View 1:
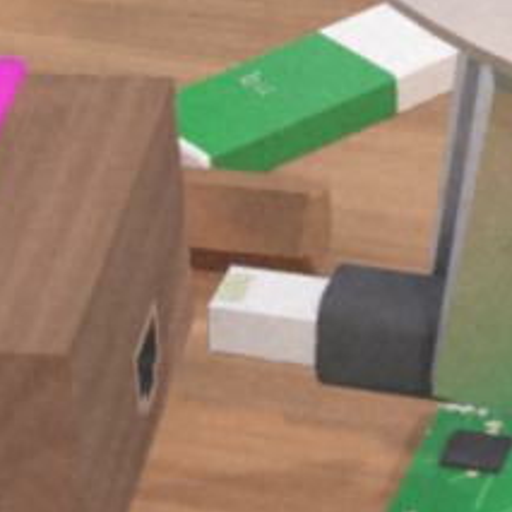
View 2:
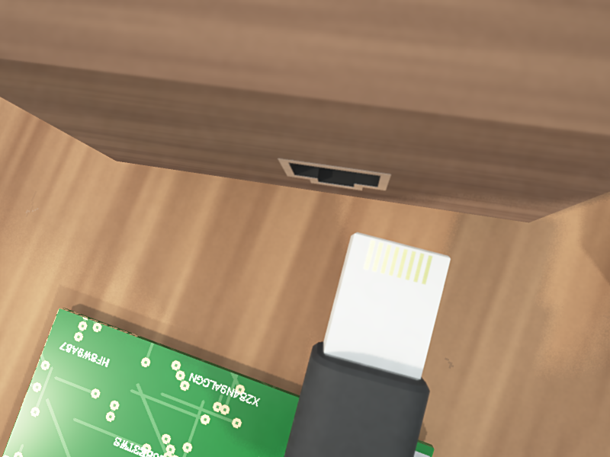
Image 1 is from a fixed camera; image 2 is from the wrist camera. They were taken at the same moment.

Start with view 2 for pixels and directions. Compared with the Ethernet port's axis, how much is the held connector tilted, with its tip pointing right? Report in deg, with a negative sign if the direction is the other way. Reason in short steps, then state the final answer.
Tip at (398, 244)
20 mm back along its center line: (358, 401)
If it were straight, that would be at (373, 407)
The difference has a component of 15.6 px left
At about 8.33 px/mm, that's 15.6 / 8.33 = 1.9 mm
Its tail end leans asin(1.9 / 20) = 5° that way, so its tip points right
Answer: 5
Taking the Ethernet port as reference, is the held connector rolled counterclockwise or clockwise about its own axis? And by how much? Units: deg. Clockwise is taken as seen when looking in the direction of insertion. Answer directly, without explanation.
5 degrees clockwise
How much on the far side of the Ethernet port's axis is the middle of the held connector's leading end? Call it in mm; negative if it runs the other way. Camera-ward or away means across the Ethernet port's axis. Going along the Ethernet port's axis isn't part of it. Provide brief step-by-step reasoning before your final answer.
View 2: tip at (398, 244), Ethernet port at (334, 175)
View 1: tip at (219, 307), Ethernet port at (147, 357)
Let g be the gap along the axis, d the offset away from view 2's camera, and s the offset to the right in view 2
s ≈ 9.4 mm
In view 2 it looks 7.3 mm out along the axis: 0.97 g + 0.23 d - 0.02 s = 7.3
In view 1 it looks -7.1 mm across the axis (down is positive): 0.83 d - 0.56 s = -7.1
Solving: g = 8.2 mm, d = -2.2 mm
Answer: -2.2
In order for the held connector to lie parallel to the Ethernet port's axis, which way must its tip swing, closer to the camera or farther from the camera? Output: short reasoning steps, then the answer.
If it were straight, the held connector would be seen about 84° from end-on
It's seen about 87° from end-on
Its tail end leans 87 - 84 = 3° farther from the camera, so its tip points closer to the camera
Answer: Farther
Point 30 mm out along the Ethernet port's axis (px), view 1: (371, 366)
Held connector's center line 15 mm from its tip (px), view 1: (328, 322)
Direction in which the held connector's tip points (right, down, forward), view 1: [-0.96, -0.16, 0.22]
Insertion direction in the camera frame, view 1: [-0.98, -0.05, 0.19]
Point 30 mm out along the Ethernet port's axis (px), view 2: (296, 403)
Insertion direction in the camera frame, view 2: [0.17, -0.98, 0.11]
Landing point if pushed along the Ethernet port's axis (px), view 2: (407, 181)
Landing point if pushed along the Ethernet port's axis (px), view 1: (159, 305)
